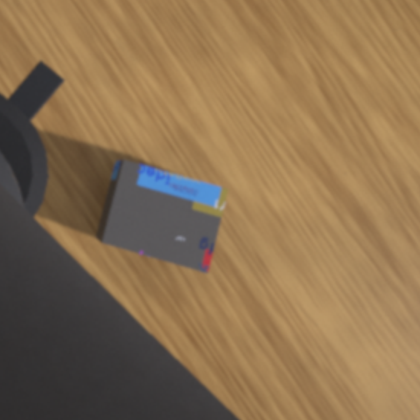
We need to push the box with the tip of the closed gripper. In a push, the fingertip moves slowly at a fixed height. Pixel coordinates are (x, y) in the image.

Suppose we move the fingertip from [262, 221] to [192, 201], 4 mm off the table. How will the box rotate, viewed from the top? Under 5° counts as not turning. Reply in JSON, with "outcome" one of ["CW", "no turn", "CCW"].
{"outcome": "CCW"}
